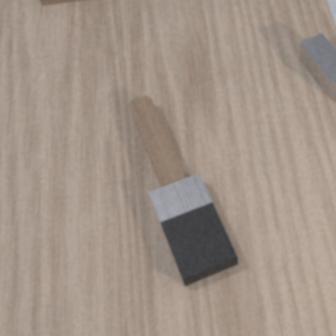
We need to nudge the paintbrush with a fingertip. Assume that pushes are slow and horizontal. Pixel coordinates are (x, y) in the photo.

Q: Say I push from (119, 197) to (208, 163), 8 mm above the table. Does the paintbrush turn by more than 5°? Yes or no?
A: Yes
